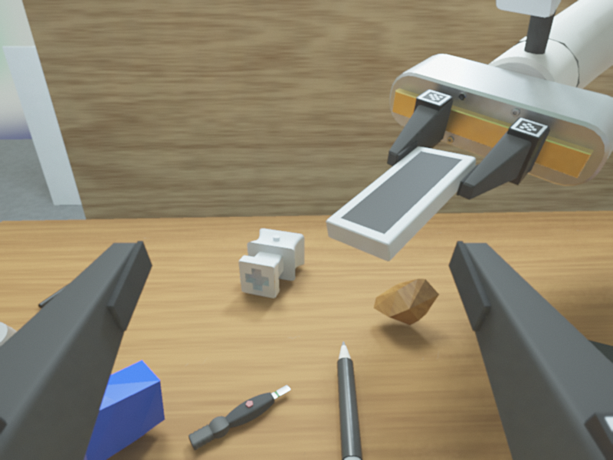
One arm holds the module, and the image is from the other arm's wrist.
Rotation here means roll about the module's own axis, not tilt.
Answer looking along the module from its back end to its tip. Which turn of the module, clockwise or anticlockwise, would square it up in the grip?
Anticlockwise
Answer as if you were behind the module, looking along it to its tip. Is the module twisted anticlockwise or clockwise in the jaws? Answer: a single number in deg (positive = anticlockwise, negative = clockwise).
-11
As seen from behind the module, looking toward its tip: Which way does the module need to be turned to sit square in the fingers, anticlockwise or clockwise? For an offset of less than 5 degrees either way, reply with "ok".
Anticlockwise
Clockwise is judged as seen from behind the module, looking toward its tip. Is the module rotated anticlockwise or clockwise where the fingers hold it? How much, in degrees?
11 degrees clockwise
